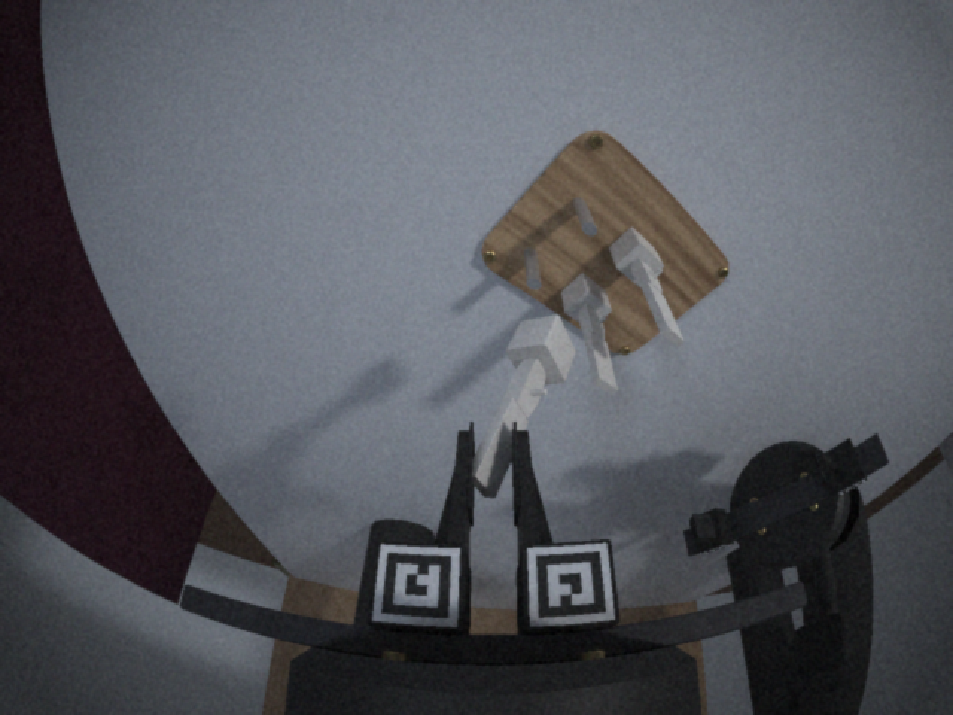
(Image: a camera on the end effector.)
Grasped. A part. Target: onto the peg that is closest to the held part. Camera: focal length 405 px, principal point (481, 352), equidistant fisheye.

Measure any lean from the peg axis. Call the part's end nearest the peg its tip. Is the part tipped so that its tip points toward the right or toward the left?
Its tip points toward the right.
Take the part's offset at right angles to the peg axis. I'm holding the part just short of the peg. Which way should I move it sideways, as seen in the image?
Left.
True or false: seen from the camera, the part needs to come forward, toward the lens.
True
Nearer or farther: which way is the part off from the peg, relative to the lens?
Farther
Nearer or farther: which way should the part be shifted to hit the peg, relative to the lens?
Nearer
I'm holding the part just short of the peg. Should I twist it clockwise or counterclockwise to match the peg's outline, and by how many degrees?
Counterclockwise, 23 degrees.
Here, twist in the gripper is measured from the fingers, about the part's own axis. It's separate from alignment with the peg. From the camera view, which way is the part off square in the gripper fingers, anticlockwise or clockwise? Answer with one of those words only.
anticlockwise
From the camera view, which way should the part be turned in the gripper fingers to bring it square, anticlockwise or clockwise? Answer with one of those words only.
clockwise
